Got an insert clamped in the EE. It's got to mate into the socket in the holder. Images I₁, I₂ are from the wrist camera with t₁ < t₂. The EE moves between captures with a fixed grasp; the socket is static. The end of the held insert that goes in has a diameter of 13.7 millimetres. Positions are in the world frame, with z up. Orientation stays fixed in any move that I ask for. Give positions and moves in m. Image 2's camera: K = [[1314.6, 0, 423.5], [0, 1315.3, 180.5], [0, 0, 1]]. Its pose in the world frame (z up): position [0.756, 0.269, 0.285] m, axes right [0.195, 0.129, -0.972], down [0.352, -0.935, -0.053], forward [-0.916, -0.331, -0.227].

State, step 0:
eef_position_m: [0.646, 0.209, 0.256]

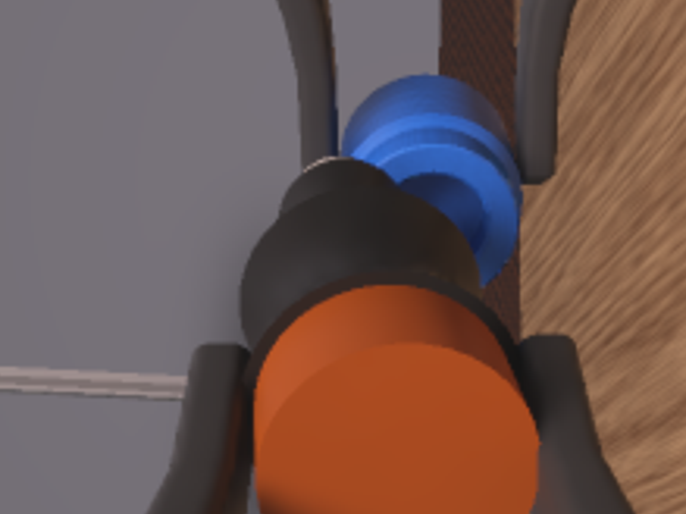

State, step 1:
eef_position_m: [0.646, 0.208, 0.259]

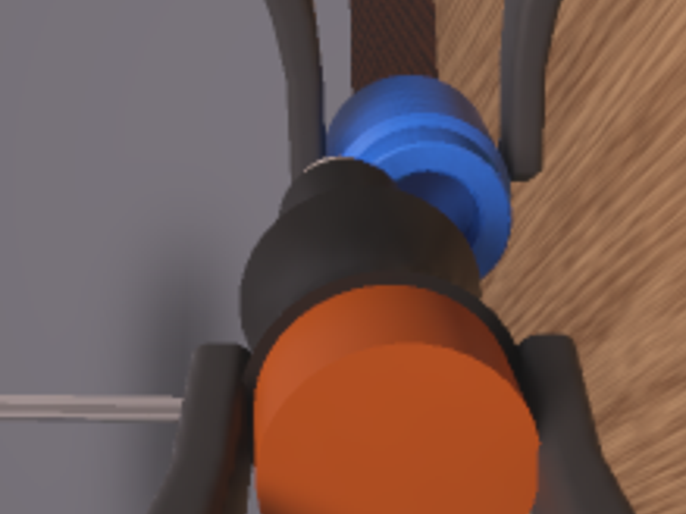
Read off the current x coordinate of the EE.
0.646
